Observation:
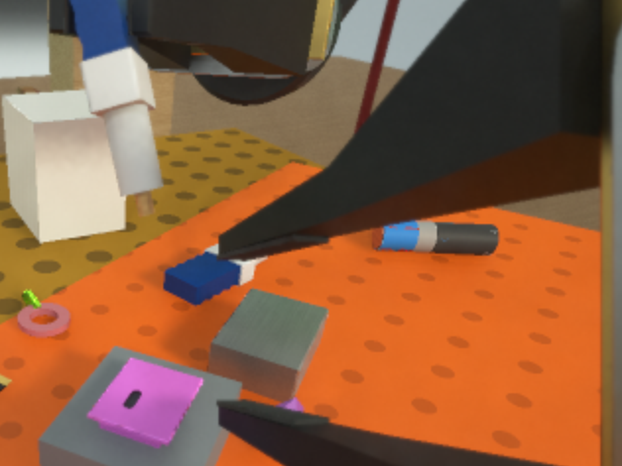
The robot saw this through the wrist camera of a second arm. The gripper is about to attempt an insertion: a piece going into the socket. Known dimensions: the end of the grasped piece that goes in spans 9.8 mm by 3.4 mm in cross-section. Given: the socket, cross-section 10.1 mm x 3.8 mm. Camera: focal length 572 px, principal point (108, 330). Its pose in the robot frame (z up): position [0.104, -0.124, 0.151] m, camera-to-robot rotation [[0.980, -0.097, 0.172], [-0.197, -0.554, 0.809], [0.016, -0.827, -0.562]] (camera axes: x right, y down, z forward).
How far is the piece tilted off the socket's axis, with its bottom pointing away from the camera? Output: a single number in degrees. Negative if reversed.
-20
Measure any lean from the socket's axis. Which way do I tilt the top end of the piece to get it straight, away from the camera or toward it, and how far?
Toward the camera, 20 degrees
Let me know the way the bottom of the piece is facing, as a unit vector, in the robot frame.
[0.17, -0.39, -0.91]
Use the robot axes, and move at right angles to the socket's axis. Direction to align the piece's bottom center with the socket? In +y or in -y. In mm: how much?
-y, 1.0 mm
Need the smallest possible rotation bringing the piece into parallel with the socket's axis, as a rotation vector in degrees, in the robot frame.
[23, 10, 0]
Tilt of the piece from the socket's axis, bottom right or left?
right
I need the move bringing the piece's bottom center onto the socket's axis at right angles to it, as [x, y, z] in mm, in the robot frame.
[-1.6, -1.0, 0.0]
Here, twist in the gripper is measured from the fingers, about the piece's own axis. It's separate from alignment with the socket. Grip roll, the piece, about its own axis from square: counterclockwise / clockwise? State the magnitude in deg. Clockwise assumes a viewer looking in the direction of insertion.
counterclockwise, 13 degrees
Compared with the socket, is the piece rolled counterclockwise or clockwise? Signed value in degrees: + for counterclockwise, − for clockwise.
15
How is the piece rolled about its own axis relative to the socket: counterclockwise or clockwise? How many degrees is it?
counterclockwise, 15 degrees
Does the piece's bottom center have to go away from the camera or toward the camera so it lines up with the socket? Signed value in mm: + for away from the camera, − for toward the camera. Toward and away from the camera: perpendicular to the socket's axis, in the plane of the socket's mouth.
-1.4
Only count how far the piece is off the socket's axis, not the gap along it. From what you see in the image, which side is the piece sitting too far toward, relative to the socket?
The right
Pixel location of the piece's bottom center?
(147, 214)
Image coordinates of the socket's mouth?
(132, 399)
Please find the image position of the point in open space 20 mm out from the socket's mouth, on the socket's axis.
(135, 350)
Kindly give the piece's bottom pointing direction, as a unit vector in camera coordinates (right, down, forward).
[0.22, 0.95, 0.22]
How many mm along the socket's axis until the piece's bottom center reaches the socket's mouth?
65.1 mm
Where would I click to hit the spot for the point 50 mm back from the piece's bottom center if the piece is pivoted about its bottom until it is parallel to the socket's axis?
(159, 4)
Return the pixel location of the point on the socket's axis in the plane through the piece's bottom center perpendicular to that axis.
(142, 216)
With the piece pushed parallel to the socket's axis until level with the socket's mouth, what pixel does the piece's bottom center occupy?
(136, 396)
